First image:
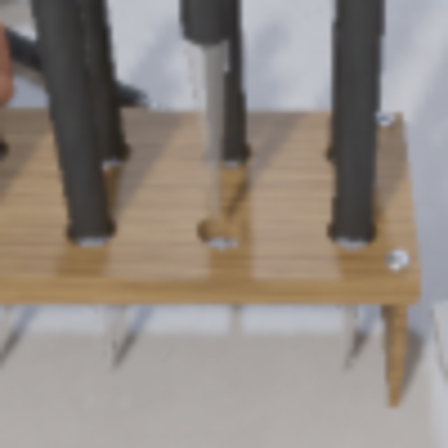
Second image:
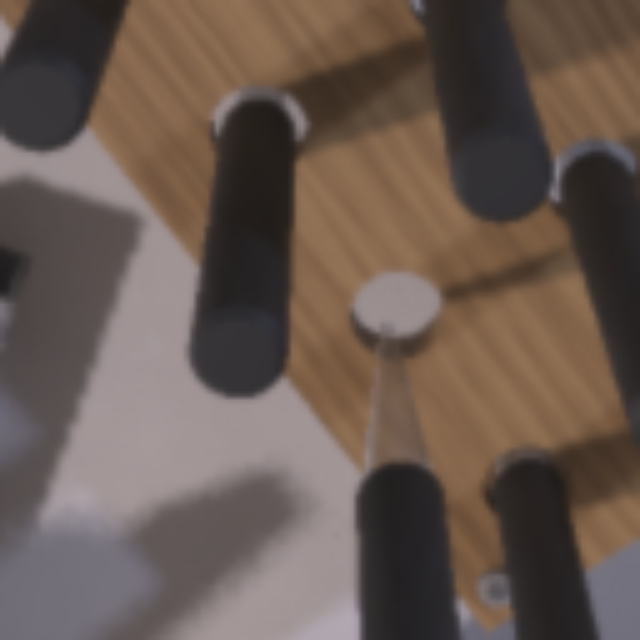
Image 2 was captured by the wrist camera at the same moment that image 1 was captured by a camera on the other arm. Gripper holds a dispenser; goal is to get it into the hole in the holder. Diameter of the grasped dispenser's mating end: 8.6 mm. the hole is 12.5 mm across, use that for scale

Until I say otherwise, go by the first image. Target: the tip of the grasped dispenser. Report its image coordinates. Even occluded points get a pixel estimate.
[216, 217]
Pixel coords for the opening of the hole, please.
[222, 230]
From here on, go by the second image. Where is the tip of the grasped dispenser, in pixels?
[387, 327]
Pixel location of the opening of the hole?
[398, 316]
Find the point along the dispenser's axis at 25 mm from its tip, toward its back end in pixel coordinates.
[393, 409]
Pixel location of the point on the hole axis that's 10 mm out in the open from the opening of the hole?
[400, 346]
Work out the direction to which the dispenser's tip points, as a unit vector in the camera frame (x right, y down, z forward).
[0.00, -0.38, 0.93]
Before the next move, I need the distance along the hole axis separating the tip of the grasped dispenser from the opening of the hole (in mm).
4.8
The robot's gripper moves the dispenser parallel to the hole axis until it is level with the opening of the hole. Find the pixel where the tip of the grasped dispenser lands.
[386, 313]
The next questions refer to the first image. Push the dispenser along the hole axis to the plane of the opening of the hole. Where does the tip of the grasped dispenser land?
[217, 233]
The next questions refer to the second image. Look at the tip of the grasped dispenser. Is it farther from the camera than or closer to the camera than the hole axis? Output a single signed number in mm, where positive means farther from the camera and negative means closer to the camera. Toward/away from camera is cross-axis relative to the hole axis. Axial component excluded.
-0.5
